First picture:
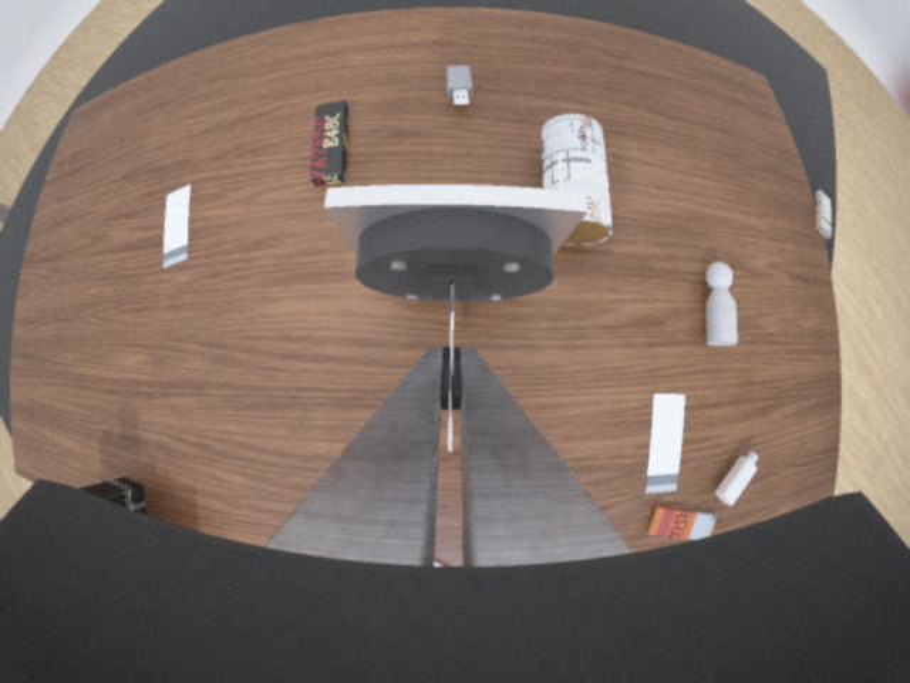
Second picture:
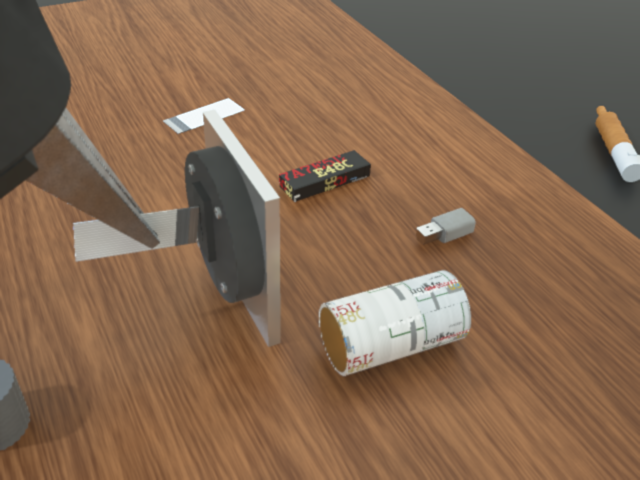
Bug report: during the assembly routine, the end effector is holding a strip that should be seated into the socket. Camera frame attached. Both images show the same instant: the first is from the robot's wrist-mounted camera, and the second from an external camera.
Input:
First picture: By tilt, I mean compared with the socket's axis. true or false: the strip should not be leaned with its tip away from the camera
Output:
true
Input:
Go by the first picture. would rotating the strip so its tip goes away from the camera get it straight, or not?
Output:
no
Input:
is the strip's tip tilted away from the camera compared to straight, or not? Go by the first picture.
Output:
yes
